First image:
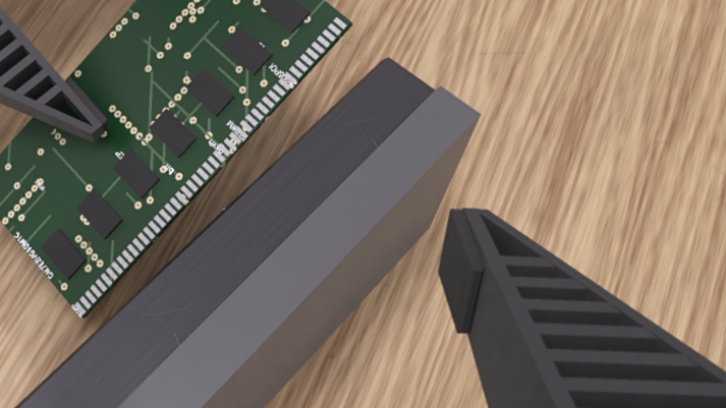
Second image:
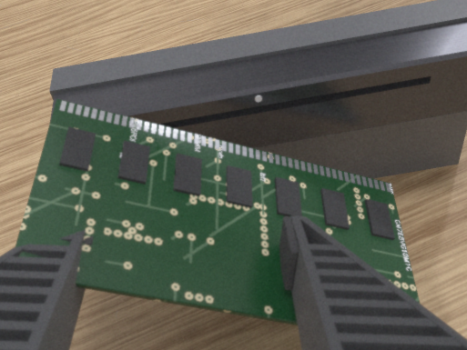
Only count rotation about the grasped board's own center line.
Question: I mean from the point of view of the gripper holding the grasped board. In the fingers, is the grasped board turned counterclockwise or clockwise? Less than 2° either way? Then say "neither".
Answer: Clockwise
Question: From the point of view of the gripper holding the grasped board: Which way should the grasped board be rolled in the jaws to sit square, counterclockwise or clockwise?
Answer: Counterclockwise
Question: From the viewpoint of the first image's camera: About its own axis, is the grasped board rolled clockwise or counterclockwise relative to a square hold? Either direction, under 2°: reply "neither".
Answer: Counterclockwise
